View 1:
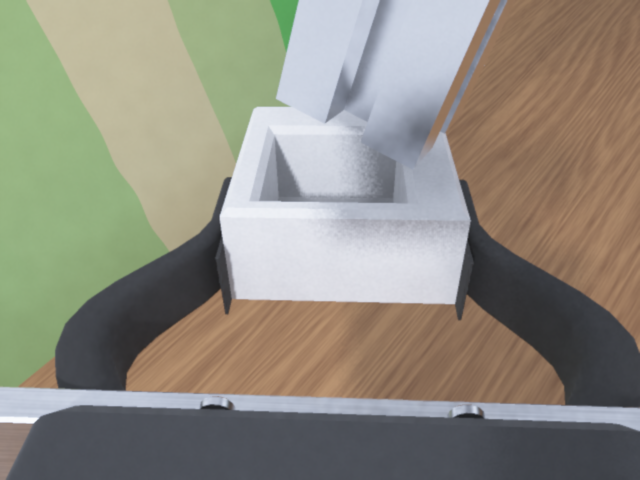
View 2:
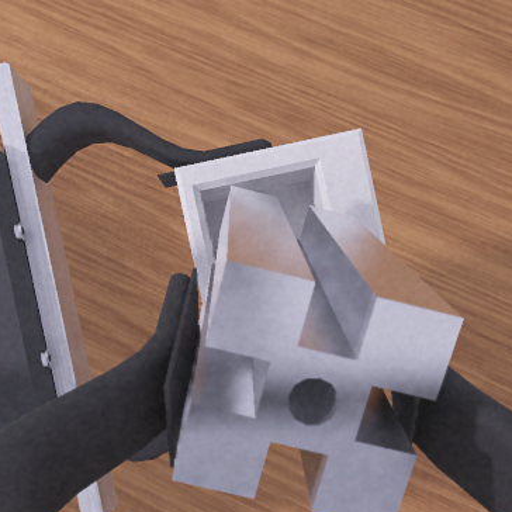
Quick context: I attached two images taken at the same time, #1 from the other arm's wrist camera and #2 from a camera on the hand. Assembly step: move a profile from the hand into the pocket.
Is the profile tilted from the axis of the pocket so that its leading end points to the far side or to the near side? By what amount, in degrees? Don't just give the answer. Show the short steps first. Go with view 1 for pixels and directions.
Leading end at [373, 108]
10 mm back along its center line: [390, 63]
If it were straight, that would be at [376, 60]
The difference has a component of 0.7 px to the near side
At about 1.87 px/mm, that's 0.7 / 1.87 = 0.4 mm
Its tail end leans asin(0.4 / 10) = 2° that way, so its leading end points to the far side
=> 2° to the far side

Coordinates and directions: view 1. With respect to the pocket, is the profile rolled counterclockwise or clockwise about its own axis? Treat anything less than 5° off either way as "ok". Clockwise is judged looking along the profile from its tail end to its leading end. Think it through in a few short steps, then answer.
Across its leading end, its midline runs from [312, 77] to [438, 140]
Matched to the pocket, that would run from [303, 89] to [442, 126]
So it's rolled about 26° clockwise
=> clockwise

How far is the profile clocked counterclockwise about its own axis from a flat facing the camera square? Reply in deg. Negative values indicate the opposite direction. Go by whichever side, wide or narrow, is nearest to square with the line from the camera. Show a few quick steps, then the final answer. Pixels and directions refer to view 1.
Across its leading end, its midline runs from [312, 77] to [438, 140]
Square to the camera, that would run from [305, 84] to [442, 132]
So it's rolled about 15° clockwise
=> -15

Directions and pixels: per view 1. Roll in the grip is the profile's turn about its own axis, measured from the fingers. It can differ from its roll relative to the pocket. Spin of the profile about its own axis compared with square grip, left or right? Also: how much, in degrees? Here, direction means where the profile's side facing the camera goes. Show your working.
Across its leading end, its midline runs from [312, 77] to [438, 140]
Square in the fingers, that would run from [306, 82] to [442, 134]
So it's rolled about 12° left
=> 12° left
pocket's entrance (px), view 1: [334, 160]
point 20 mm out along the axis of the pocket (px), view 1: [335, 72]
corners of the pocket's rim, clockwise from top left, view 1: [273, 128], [398, 129], [409, 198], [257, 197]
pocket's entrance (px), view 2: [269, 235]
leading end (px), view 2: [276, 262]
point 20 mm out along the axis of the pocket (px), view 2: [271, 224]
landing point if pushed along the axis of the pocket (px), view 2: [274, 266]
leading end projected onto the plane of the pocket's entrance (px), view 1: [371, 160]
